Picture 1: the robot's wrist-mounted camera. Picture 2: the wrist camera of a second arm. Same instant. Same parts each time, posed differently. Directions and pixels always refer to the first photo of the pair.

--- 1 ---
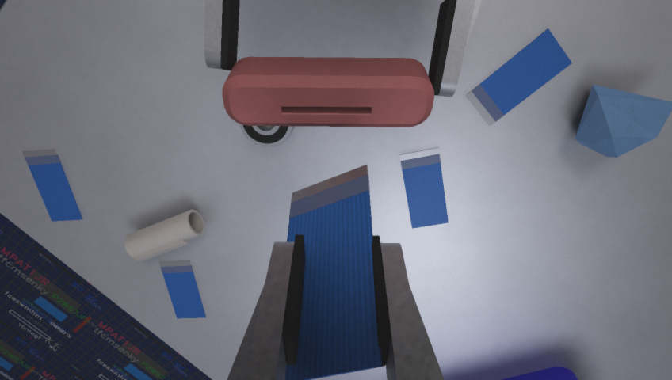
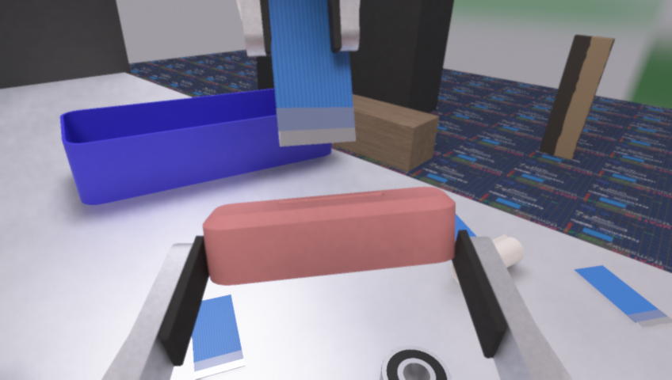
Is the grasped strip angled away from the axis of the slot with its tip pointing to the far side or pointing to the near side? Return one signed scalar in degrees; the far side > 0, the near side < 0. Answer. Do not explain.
-6.6
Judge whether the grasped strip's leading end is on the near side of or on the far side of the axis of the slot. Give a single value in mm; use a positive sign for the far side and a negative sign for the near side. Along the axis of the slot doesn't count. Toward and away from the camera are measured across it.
16
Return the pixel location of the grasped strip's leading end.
x=328, y=180
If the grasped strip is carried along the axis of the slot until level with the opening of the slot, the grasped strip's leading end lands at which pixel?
x=329, y=156

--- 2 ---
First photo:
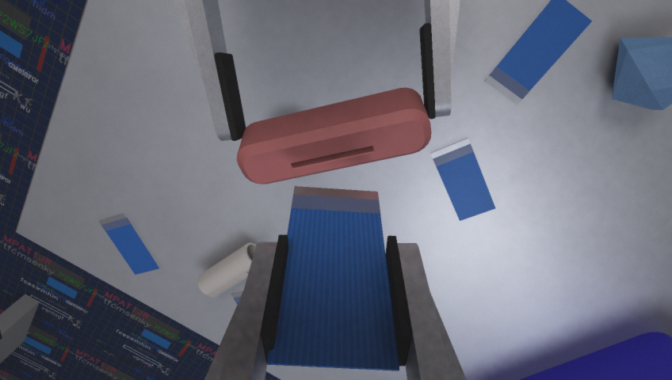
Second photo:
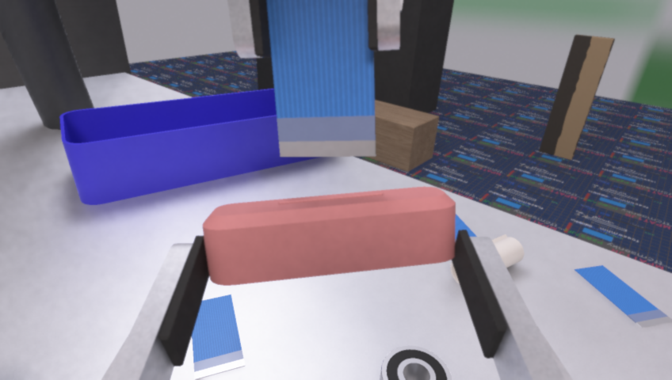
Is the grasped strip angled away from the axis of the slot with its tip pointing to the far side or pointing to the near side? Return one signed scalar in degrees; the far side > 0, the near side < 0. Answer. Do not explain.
3.4
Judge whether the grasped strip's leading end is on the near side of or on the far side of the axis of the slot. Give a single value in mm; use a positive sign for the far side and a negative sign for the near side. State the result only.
5
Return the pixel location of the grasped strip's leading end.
x=336, y=189
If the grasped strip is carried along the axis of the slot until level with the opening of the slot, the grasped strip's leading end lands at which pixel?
x=335, y=169

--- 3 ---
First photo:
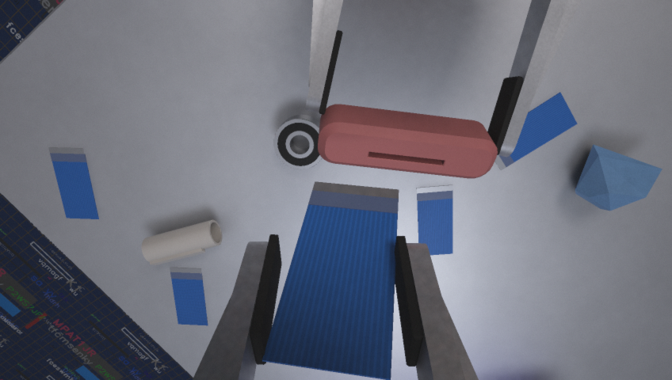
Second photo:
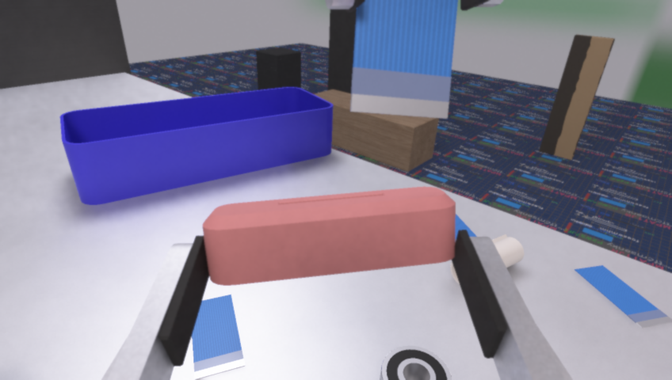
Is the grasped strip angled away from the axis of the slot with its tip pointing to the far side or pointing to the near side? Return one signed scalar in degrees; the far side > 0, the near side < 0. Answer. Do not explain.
-1.9
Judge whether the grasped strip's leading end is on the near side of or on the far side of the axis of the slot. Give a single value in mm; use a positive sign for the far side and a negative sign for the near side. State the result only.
-6
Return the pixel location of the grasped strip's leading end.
x=356, y=186
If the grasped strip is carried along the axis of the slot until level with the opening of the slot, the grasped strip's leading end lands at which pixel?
x=354, y=151

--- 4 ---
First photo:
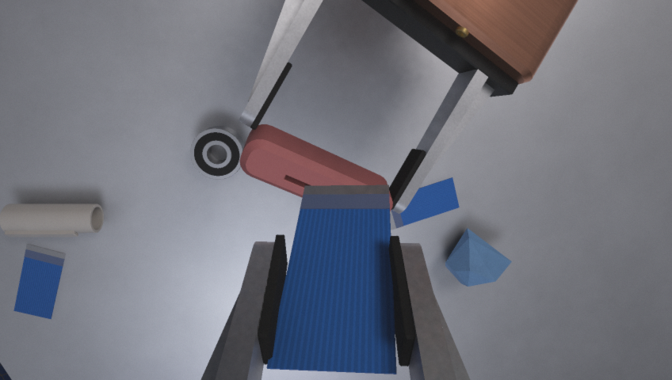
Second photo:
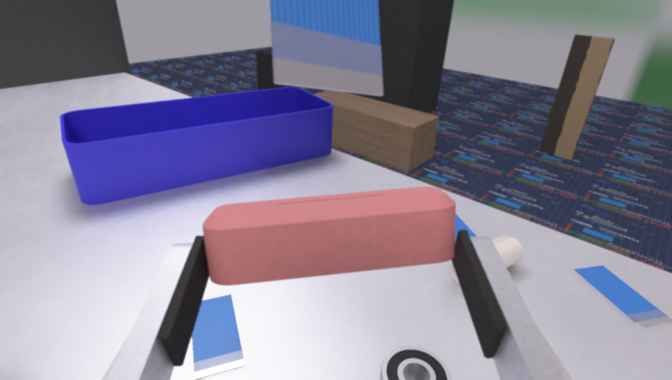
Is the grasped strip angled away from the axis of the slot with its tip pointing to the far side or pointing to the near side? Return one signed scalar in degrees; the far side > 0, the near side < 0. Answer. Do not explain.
-8.4
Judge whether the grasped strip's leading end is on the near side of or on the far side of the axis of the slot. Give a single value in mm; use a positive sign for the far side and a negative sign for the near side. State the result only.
-17
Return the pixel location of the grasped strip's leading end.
x=346, y=186
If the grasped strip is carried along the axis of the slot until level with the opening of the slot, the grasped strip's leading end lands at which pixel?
x=341, y=148

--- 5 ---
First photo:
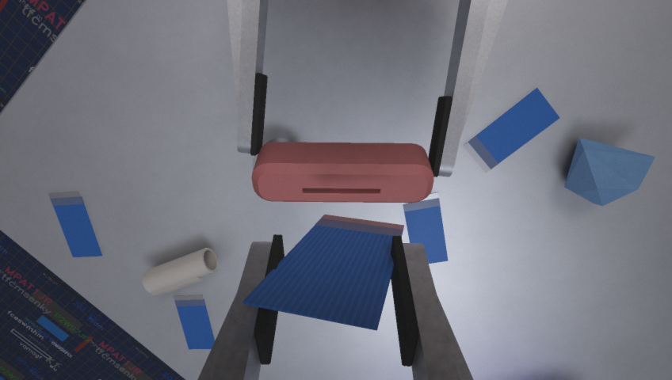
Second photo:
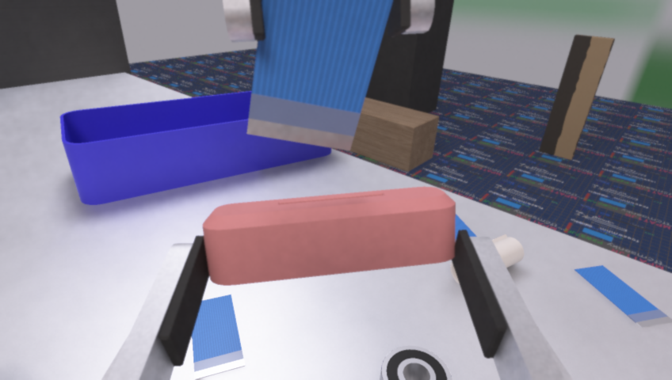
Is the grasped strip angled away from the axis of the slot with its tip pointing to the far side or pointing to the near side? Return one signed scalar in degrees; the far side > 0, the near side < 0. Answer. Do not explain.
24.3
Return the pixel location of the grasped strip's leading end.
x=363, y=220
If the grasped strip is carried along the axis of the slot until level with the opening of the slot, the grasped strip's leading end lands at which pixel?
x=361, y=191
